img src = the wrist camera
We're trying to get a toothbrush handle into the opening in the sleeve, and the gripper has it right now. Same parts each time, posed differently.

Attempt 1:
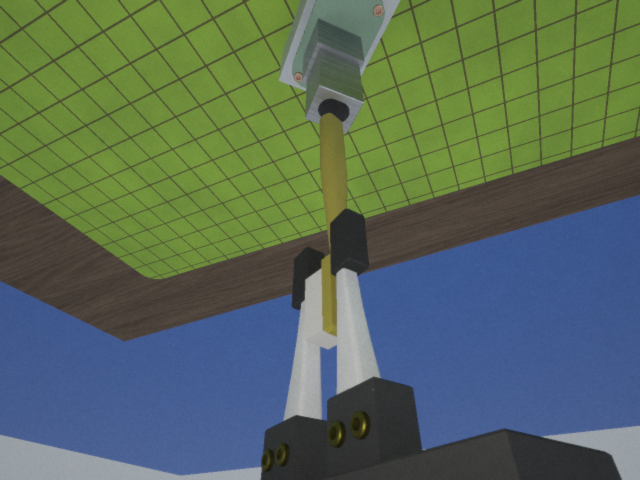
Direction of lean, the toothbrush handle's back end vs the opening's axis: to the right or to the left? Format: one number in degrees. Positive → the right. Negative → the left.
1
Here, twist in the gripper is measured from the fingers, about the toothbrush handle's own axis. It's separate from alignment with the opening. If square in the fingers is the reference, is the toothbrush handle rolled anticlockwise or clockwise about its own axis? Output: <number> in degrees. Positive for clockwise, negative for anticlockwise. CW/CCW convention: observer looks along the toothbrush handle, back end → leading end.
8
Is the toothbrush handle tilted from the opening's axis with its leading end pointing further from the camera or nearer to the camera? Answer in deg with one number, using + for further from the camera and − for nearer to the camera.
2
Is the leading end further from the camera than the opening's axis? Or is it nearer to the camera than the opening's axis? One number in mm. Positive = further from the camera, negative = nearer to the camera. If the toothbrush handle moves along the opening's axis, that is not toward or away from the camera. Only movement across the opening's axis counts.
3.8

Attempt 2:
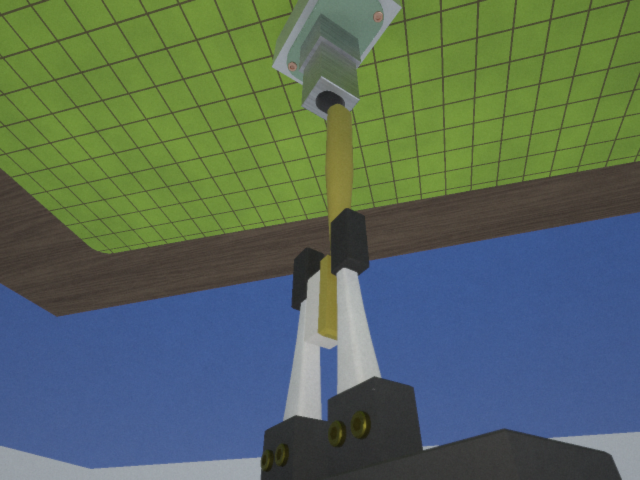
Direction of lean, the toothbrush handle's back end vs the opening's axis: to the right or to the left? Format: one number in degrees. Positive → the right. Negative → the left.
-2
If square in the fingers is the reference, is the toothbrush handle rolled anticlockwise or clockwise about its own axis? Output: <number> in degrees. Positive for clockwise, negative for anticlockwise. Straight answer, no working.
0
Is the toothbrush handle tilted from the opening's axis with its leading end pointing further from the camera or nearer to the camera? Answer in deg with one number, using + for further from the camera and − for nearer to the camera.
-1
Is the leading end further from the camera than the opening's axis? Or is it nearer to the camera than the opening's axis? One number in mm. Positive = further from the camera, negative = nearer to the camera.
-2.9

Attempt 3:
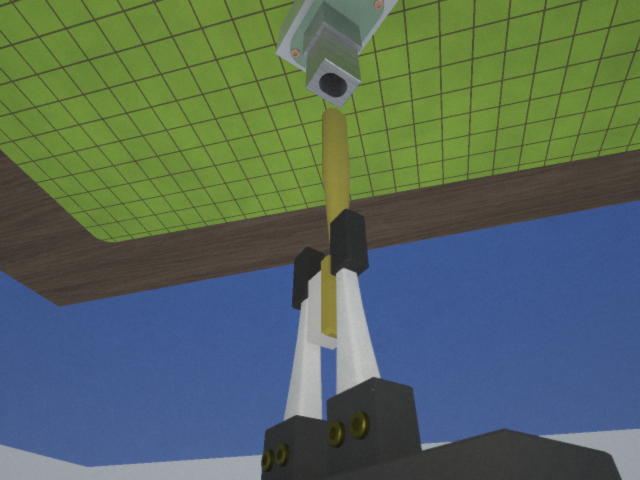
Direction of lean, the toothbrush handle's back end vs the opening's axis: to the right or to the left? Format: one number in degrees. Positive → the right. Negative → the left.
0
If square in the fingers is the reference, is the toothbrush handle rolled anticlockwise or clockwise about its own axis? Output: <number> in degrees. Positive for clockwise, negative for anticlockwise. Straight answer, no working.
0
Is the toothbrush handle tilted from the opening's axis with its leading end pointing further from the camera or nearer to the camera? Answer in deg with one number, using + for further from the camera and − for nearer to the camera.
0
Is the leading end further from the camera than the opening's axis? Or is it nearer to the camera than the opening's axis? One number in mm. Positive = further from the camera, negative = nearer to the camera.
0.0
